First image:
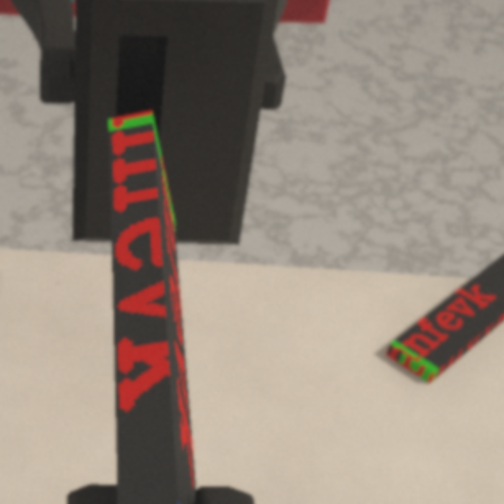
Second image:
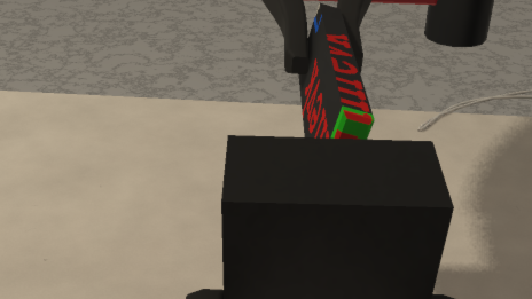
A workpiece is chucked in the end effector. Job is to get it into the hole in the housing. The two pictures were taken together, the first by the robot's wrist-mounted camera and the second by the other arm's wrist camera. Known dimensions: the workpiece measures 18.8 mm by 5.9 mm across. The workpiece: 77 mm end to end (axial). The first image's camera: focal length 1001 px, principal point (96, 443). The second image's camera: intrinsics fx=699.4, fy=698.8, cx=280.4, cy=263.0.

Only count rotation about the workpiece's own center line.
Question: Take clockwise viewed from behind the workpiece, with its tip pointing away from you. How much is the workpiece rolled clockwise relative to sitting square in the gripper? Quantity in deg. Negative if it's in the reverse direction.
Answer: -14

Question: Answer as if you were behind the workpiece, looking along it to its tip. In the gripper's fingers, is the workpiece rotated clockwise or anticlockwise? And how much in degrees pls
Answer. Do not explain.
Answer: Anticlockwise, 14 degrees

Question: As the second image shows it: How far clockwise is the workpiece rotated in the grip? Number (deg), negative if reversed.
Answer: 14

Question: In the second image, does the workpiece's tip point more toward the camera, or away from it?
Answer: Toward

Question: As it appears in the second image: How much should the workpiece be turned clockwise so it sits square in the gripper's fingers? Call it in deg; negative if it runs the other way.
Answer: -14
